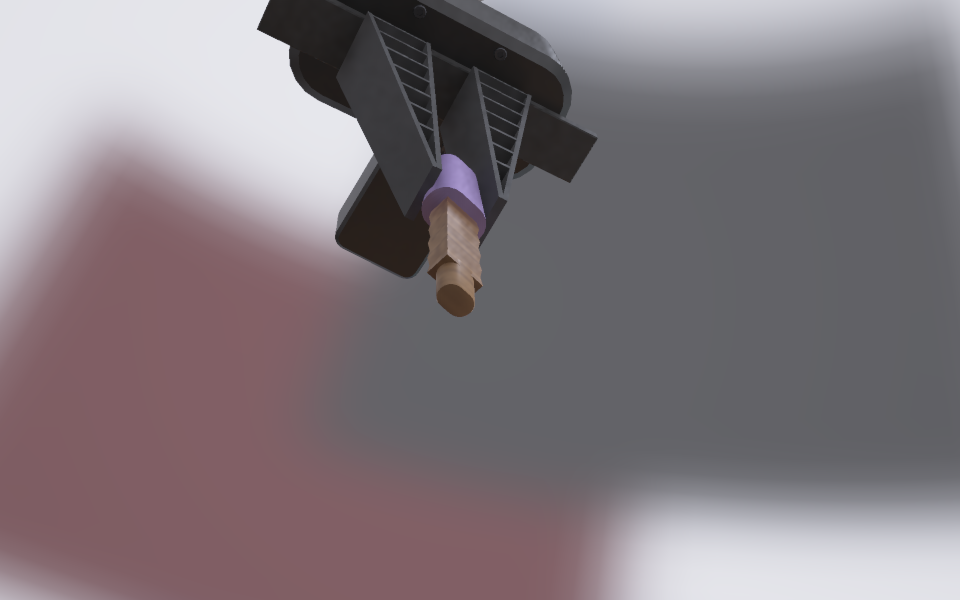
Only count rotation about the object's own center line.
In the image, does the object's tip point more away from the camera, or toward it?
Toward
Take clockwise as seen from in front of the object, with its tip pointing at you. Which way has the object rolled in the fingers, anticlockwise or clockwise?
Clockwise
